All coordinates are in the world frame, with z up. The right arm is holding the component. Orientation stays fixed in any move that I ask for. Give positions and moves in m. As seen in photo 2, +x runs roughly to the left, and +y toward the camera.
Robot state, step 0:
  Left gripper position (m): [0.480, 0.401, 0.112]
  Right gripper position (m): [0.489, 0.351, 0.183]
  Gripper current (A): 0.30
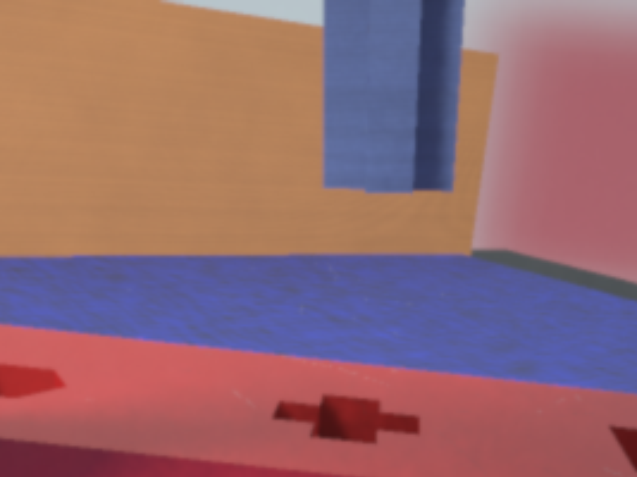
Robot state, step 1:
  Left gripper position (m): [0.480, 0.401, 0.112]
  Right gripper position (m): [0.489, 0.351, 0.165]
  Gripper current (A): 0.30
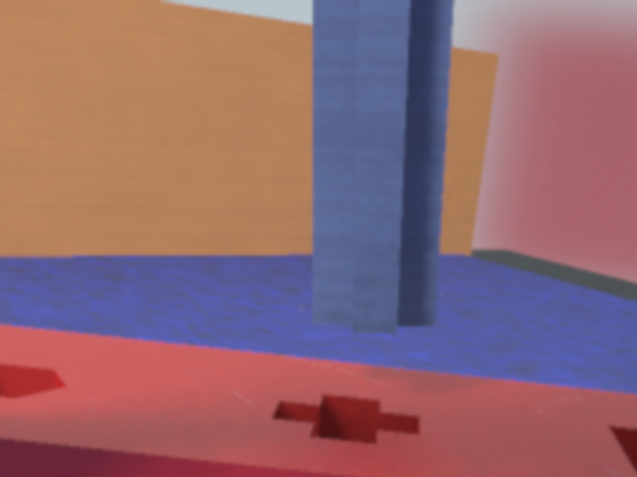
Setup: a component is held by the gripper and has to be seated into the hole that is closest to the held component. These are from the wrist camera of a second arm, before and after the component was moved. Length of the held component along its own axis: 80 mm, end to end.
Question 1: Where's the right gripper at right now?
[0.489, 0.351, 0.165]

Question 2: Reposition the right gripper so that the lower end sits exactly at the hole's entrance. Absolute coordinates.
[0.491, 0.365, 0.155]
